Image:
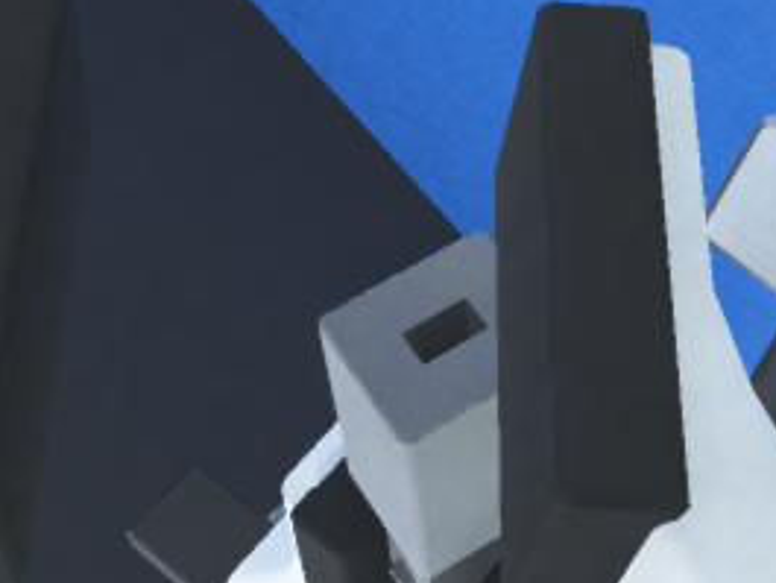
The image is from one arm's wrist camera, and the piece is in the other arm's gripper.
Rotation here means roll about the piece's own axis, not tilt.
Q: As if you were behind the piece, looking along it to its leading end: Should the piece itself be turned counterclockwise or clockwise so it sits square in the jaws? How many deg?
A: Clockwise, 18°
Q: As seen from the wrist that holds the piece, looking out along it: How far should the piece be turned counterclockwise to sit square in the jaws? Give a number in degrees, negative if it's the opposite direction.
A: -18
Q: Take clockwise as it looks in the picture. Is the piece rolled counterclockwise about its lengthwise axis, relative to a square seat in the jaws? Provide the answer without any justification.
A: No
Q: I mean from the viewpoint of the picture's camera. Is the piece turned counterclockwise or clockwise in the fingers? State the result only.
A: Clockwise
